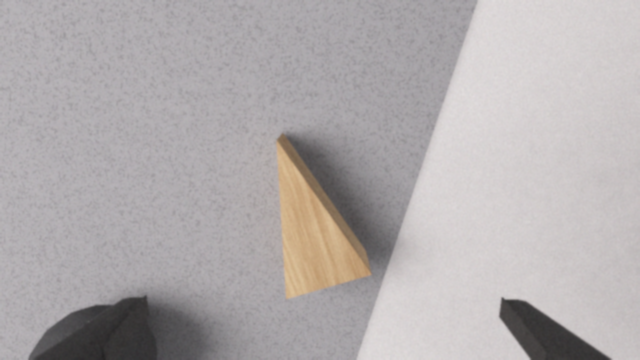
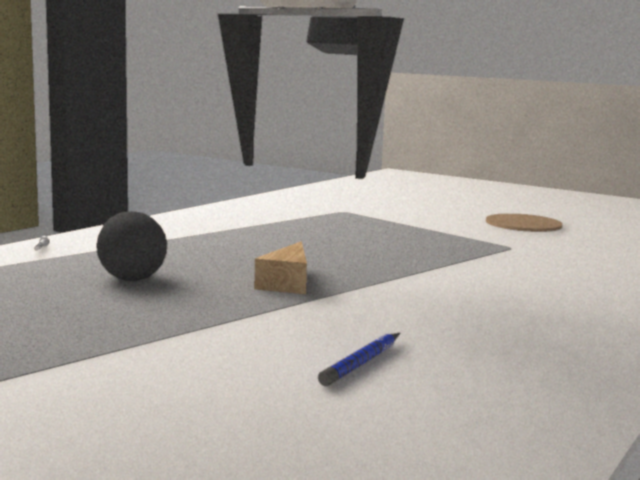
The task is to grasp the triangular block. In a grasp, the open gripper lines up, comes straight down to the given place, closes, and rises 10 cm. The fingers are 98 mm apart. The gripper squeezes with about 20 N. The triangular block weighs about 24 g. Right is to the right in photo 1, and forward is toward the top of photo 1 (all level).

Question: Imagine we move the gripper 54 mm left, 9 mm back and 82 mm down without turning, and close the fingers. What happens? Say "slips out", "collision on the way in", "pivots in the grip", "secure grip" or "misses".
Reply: collision on the way in

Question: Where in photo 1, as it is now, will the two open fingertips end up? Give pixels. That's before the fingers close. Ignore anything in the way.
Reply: (115, 225) and (313, 226)

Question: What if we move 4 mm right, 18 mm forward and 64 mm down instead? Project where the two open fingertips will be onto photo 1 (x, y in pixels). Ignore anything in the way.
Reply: (220, 182) and (447, 183)
